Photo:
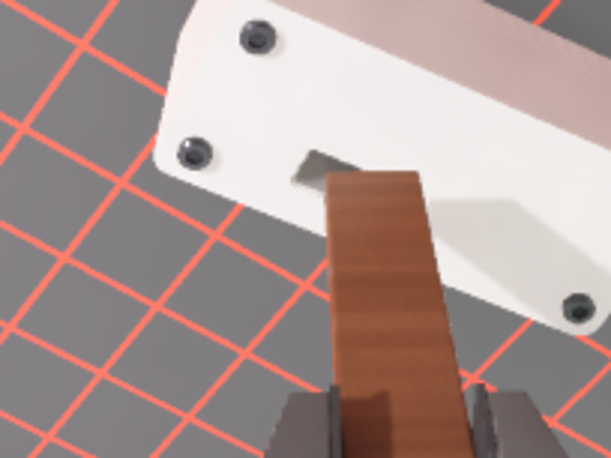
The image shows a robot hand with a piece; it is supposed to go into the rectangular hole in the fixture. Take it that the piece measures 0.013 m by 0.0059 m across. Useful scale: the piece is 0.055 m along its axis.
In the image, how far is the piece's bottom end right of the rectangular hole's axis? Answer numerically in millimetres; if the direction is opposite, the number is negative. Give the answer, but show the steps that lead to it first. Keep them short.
Tip at (371, 187), rectangular hole at (342, 183)
Gap along the axis ≈ 13.4 mm
Pushed straight in, it lands at (366, 132)
Its miss has a component of 28.1 px right
Scale that way ≈ 6.7 px/mm
Offset = 28.1 / 6.7 = 4.2 mm
Answer: 4.2
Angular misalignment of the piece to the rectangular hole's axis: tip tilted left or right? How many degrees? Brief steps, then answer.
Tip at (371, 187)
30 mm back along its center line: (391, 342)
If it were straight, that would be at (386, 350)
The difference has a component of 5.5 px right
At about 8.98 px/mm, that's 5.5 / 8.98 = 0.6 mm
Its back end leans asin(0.6 / 30) = 1° that way, so its tip points left
Answer: left, 1°
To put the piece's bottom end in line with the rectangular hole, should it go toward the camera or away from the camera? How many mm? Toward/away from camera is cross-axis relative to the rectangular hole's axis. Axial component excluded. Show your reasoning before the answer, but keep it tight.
Tip at (371, 187), rectangular hole at (342, 183)
Gap along the axis ≈ 13.4 mm
Pushed straight in, it lands at (366, 132)
Its miss has a component of 48.9 px toward the camera
Scale that way ≈ 5.62 px/mm
Offset = 48.9 / 5.62 = 8.7 mm
Answer: away, 8.7 mm
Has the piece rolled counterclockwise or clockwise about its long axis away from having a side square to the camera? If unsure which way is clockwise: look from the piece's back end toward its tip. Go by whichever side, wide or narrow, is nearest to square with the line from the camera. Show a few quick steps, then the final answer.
Across its tip, its midline runs from (328, 187) to (415, 186)
Square to the camera, that would run from (328, 192) to (414, 182)
So it's rolled about 7° clockwise
Answer: clockwise
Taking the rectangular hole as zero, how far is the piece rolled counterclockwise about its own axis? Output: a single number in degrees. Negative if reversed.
26
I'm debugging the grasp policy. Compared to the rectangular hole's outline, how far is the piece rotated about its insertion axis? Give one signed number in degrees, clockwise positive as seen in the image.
-26°
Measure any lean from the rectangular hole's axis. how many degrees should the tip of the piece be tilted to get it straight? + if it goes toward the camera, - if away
+2°
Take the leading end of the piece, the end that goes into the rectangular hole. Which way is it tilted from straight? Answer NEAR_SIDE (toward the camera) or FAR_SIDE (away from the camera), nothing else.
FAR_SIDE
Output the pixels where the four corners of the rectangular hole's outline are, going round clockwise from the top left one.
(311, 150), (392, 183), (371, 215), (292, 182)
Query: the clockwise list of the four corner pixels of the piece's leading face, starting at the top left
(328, 172), (415, 171), (414, 201), (327, 202)
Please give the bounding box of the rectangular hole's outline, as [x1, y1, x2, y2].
[292, 150, 392, 215]
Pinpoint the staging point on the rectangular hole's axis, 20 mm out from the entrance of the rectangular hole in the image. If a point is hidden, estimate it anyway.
(346, 273)
